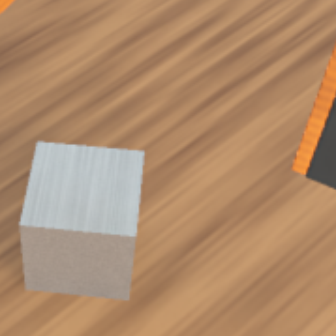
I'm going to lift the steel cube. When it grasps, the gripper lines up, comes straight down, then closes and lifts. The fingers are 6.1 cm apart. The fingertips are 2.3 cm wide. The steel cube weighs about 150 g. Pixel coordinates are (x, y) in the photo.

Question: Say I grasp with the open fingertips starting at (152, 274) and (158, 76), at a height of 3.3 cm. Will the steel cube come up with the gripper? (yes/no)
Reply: no
